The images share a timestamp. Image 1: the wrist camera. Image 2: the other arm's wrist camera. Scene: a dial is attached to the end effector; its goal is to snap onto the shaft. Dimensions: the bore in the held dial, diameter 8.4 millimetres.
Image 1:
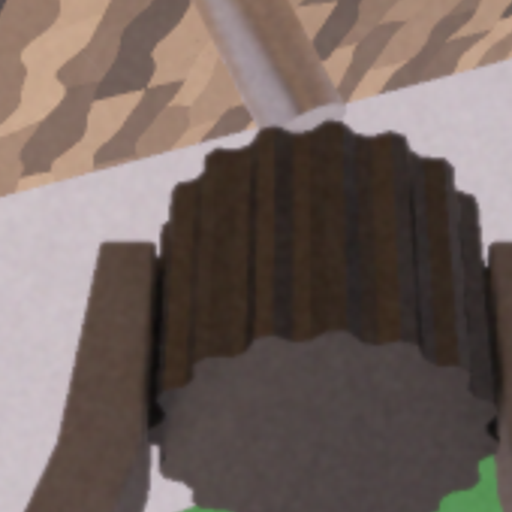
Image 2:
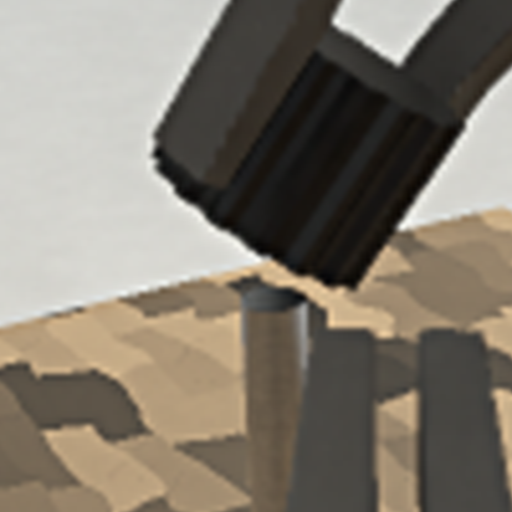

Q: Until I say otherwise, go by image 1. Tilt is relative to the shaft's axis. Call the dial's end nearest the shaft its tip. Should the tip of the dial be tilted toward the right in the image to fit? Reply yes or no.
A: no

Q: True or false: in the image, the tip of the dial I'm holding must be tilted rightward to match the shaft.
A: False

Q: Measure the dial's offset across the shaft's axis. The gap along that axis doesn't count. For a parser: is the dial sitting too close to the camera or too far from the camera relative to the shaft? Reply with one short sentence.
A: It is too far from the camera.

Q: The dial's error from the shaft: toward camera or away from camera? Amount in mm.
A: Away from camera, 3.7 mm.

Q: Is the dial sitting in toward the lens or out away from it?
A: out

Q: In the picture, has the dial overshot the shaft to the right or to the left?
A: It has overshot to the left.

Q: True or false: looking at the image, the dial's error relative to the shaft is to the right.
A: False

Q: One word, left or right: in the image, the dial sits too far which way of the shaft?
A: left

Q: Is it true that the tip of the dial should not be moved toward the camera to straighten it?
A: No

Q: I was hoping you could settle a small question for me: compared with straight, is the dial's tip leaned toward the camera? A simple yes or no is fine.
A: No

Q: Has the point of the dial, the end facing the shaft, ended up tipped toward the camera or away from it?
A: Away from it
